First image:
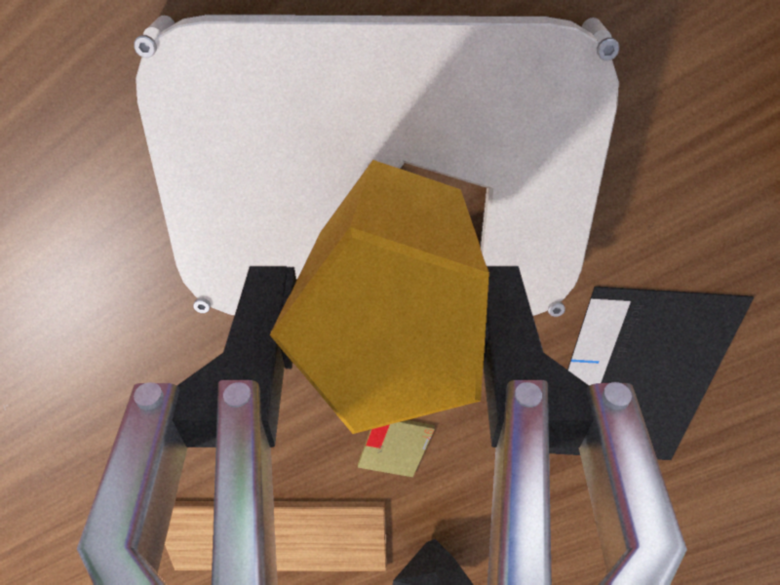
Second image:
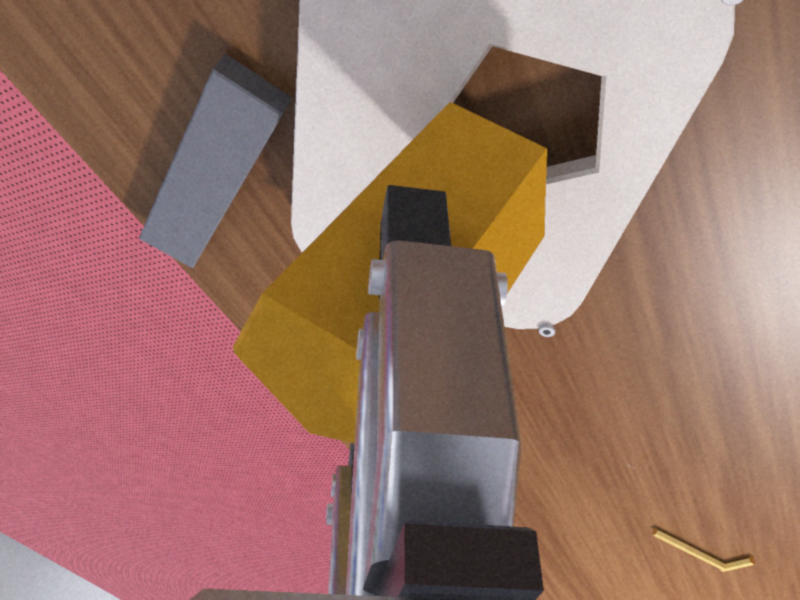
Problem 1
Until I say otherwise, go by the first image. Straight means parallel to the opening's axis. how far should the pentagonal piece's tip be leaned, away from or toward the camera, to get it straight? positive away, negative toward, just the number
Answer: -17°

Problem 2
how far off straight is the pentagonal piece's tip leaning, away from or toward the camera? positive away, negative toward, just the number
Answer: +17°

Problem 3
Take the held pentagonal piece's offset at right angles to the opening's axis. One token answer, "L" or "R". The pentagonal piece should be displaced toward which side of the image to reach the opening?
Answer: R

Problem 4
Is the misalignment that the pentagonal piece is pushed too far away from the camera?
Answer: No
